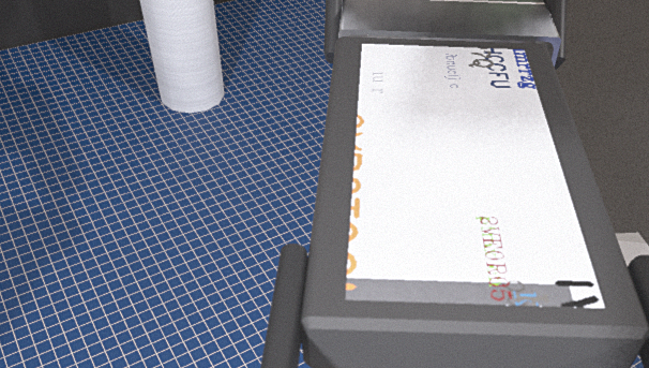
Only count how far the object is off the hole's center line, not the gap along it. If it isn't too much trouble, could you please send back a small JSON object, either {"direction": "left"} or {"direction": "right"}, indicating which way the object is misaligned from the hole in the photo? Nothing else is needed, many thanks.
{"direction": "left"}

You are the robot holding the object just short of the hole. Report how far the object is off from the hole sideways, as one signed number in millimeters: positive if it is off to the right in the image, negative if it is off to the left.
-2 mm

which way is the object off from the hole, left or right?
left

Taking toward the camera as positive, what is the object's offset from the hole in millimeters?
2 mm

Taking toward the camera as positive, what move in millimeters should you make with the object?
-2 mm
